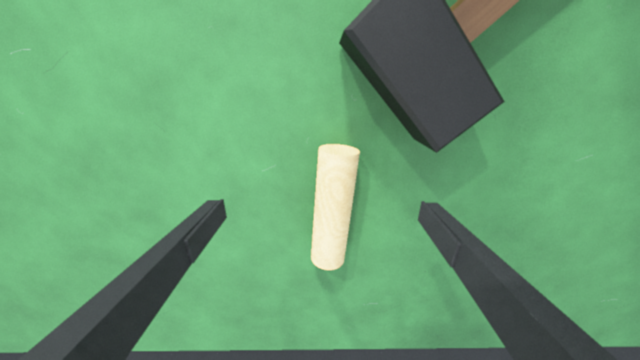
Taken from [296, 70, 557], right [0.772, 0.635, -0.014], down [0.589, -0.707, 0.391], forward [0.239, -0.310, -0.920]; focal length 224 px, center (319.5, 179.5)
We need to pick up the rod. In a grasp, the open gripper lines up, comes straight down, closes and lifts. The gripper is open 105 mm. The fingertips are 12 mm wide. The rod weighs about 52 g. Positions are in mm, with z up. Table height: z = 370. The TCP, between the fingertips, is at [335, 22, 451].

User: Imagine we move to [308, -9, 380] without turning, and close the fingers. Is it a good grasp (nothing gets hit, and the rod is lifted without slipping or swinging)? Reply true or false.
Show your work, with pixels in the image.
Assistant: Open fingertips: [213, 172] and [336, 173]
Their height above the table: 10 mm
Way in: a finger hits the rod at [338, 177].
Answer: false

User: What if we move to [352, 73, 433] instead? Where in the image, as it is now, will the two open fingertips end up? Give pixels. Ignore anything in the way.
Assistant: [310, 148] and [496, 150]

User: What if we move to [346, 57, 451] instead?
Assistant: [279, 172] and [486, 175]
